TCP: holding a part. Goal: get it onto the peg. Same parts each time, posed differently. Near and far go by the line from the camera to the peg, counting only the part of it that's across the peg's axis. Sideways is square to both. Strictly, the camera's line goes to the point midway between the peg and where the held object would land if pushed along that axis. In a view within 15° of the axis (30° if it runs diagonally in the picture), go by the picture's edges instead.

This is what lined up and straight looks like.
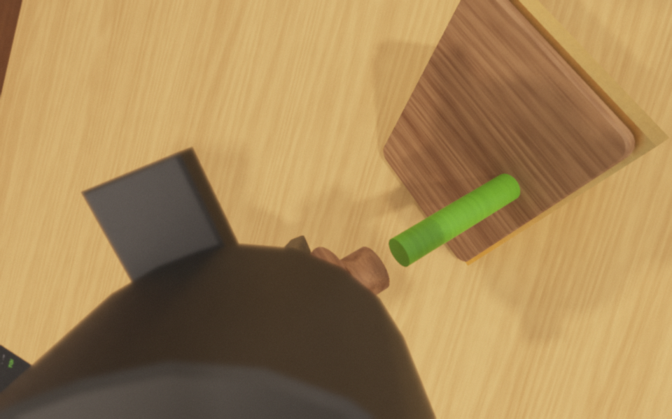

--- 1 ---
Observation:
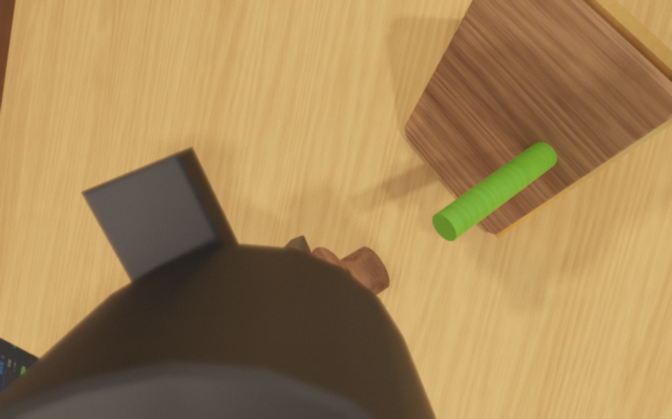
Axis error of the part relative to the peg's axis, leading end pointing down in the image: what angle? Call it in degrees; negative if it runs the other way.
4
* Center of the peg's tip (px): [443, 227]
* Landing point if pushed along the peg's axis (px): [432, 226]
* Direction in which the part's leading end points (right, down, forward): [0.83, -0.43, 0.36]

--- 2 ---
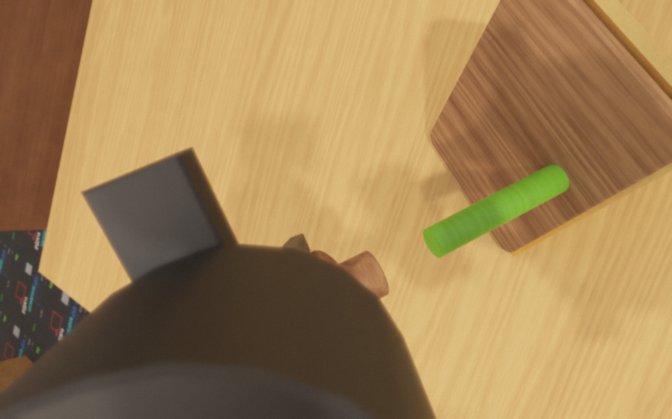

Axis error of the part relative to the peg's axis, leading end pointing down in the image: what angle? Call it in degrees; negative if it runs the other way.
1
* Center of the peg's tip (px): [432, 243]
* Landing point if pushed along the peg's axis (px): [432, 243]
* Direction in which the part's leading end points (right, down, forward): [0.89, -0.40, 0.22]

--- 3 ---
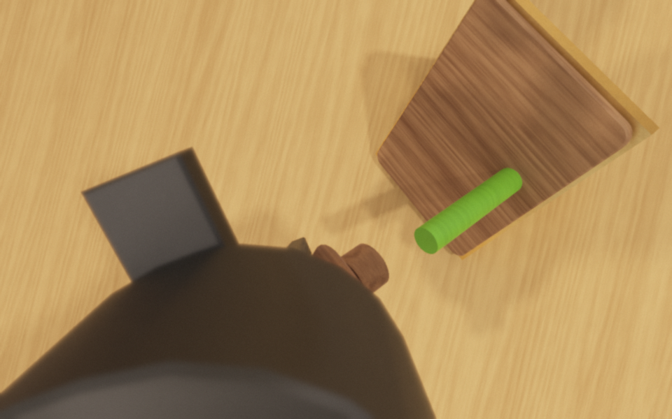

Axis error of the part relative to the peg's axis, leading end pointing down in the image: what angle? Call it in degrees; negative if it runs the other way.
-1
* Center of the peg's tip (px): [425, 240]
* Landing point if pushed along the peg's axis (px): [418, 231]
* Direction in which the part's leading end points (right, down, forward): [0.75, -0.46, 0.47]

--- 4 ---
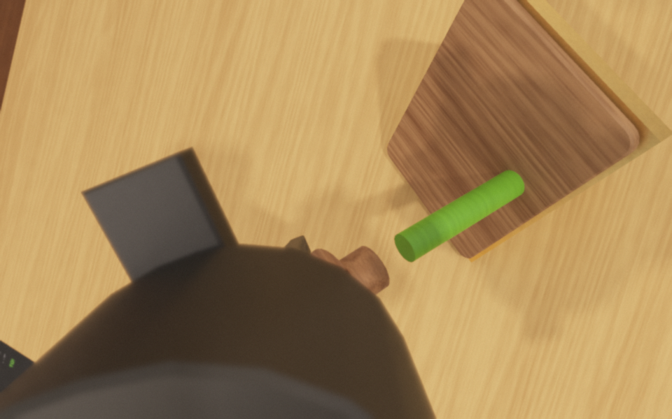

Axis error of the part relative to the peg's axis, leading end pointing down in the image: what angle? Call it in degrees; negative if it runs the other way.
-2
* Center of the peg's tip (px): [404, 248]
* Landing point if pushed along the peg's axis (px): [404, 247]
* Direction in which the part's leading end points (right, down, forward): [0.81, -0.47, 0.35]

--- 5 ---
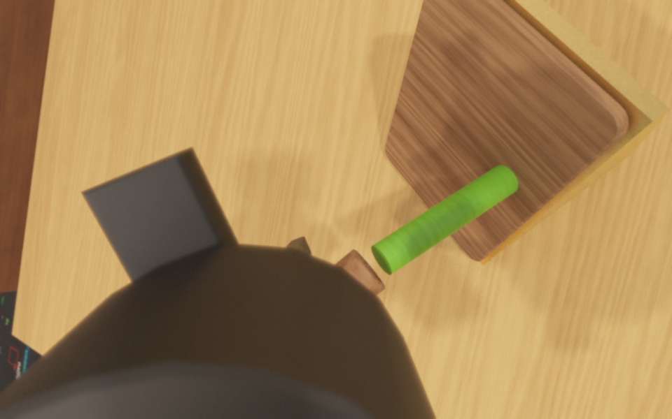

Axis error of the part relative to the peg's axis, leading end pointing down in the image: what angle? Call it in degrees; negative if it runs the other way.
-6
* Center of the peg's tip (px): [381, 260]
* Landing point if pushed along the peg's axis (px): [381, 260]
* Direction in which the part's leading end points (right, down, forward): [0.77, -0.64, -0.05]

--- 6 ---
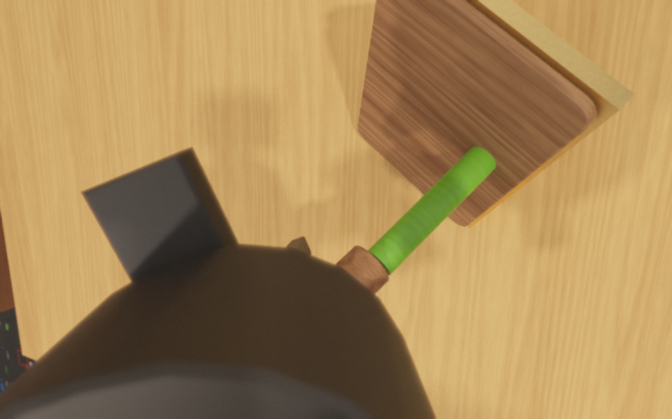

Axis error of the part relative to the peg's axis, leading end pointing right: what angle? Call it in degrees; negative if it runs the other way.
1
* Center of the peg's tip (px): [378, 263]
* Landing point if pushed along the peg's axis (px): [375, 259]
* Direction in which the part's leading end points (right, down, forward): [0.72, -0.64, 0.28]

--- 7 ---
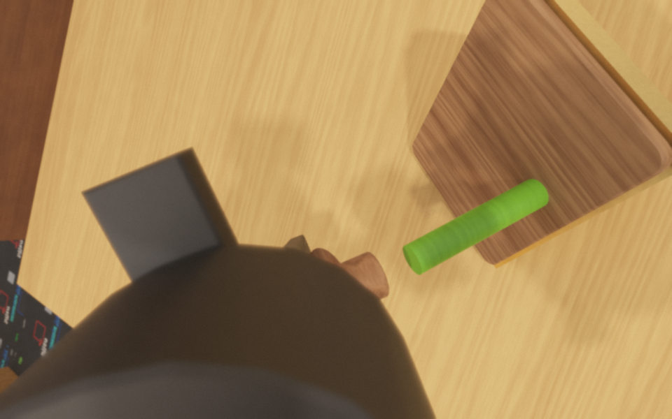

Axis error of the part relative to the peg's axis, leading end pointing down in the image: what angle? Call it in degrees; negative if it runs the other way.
4
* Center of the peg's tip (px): [412, 260]
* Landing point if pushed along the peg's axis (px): [409, 256]
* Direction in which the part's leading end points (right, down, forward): [0.90, -0.35, 0.25]
